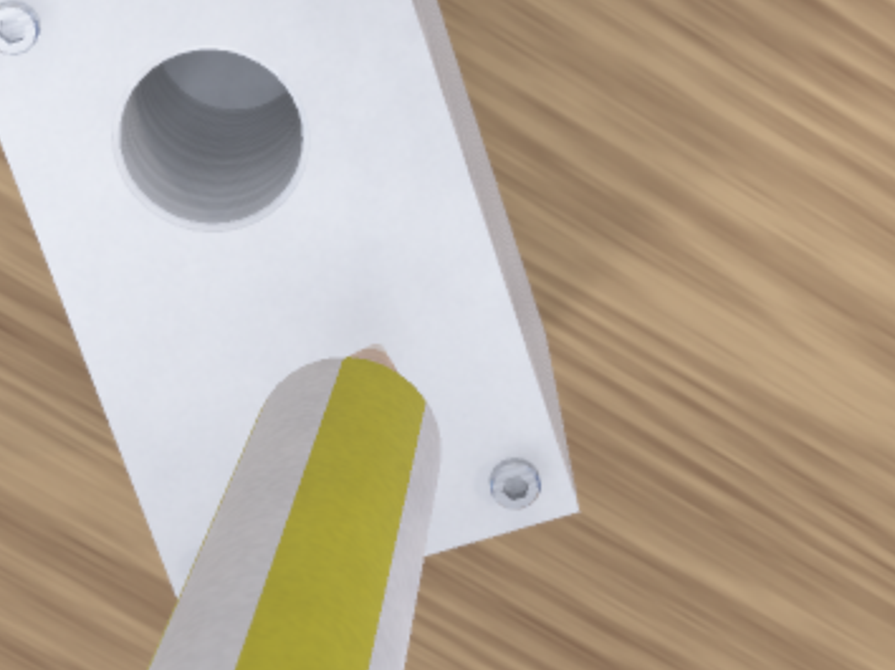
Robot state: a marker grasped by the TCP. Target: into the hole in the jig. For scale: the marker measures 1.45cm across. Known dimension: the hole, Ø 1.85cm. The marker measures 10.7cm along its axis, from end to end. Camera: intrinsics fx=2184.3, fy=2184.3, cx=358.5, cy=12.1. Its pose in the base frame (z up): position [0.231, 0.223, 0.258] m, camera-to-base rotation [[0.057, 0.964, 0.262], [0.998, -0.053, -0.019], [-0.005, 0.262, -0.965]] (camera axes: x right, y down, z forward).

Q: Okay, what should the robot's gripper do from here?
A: Tilt the marker's back end 6.1 deg right and 5.7 deg away from the camera, pivoting on its leading end. Shift the marker 17 mm left and 7 mm toward the camera. Then push it straight in.
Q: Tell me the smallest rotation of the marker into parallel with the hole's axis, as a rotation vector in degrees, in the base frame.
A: [-5, 7, 0]
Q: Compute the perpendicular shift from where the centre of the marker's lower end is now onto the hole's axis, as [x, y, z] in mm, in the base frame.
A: [-9.6, -16.1, 0.0]
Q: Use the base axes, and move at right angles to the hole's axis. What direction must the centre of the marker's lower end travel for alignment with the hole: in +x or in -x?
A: -x
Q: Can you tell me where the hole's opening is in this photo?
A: [210, 139]
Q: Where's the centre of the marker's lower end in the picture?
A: [376, 351]
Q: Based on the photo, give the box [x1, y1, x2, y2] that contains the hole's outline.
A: [119, 51, 302, 225]
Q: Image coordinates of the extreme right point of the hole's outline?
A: [302, 148]
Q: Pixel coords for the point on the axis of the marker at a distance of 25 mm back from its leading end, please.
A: [346, 451]
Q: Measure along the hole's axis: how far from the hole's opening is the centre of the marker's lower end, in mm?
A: 32 mm
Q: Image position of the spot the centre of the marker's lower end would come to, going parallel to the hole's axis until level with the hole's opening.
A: [375, 221]
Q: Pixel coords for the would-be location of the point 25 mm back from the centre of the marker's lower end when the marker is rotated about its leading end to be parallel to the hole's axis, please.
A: [377, 486]
